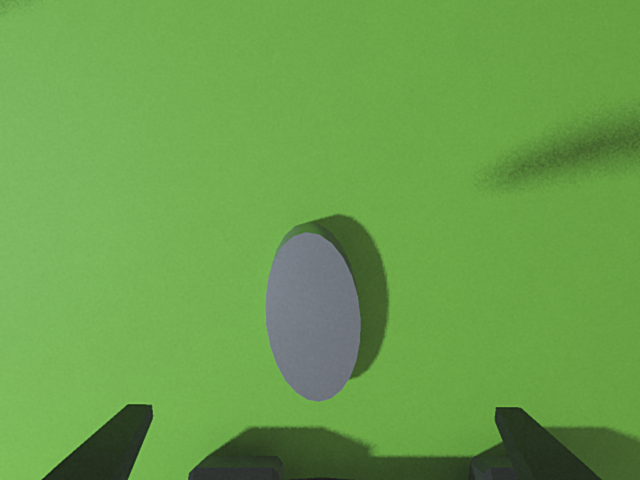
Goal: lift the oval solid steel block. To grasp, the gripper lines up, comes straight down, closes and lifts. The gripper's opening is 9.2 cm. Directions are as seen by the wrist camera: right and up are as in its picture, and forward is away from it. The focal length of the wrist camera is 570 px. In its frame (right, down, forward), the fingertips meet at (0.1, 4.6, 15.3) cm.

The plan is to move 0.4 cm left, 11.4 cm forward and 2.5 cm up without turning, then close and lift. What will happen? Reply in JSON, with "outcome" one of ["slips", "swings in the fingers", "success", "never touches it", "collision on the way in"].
{"outcome": "success"}

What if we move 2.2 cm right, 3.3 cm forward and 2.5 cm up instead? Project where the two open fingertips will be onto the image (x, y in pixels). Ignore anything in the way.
(250, 303) and (533, 305)

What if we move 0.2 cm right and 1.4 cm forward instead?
(174, 396) and (488, 398)

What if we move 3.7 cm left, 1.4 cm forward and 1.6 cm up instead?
(39, 342) and (353, 344)

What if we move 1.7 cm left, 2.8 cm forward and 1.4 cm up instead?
(124, 338) and (413, 340)
